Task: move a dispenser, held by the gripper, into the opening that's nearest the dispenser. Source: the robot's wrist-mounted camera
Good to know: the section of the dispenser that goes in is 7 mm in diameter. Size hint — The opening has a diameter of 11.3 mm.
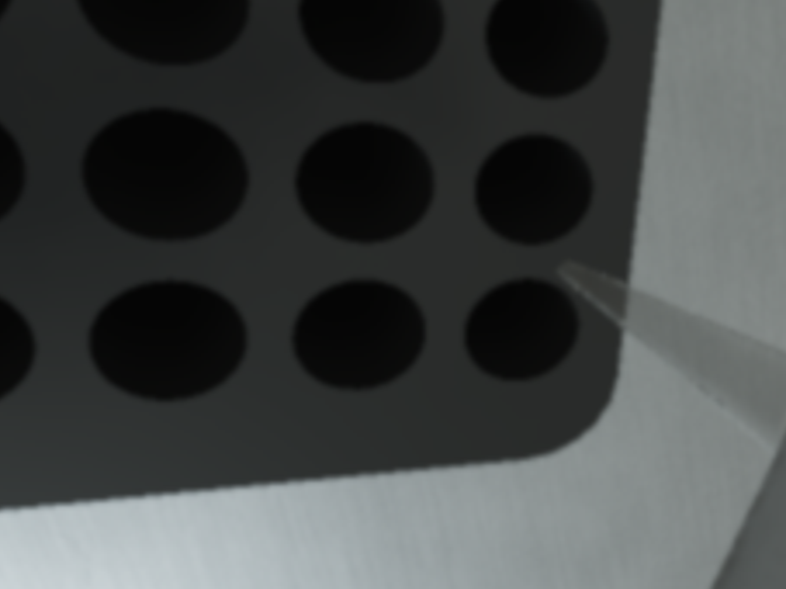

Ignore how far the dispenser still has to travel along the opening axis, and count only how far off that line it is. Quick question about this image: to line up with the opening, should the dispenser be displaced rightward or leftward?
It should be displaced rightward.

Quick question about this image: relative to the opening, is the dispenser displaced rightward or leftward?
It's displaced leftward.

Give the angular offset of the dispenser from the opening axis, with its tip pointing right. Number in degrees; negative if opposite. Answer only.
-7

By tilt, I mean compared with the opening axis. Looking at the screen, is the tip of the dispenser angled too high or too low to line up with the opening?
Too low

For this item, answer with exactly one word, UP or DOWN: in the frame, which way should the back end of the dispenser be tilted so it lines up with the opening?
DOWN

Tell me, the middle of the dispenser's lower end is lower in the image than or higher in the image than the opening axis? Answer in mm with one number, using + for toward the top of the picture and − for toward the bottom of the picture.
-0.9

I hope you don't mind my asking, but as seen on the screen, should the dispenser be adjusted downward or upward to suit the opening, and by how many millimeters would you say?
Upward, 0.9 mm

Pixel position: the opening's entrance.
(535, 190)

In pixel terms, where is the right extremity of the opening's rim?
(592, 178)

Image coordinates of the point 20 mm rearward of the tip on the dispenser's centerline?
(684, 339)

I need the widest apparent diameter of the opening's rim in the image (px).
120 px

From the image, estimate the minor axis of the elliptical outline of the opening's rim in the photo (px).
111 px

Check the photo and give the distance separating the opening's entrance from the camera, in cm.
12.6 cm

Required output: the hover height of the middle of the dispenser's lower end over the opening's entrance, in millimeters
17.9 mm

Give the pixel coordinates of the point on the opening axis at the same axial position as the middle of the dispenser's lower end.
(599, 251)

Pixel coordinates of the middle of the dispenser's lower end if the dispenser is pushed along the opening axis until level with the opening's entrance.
(506, 206)
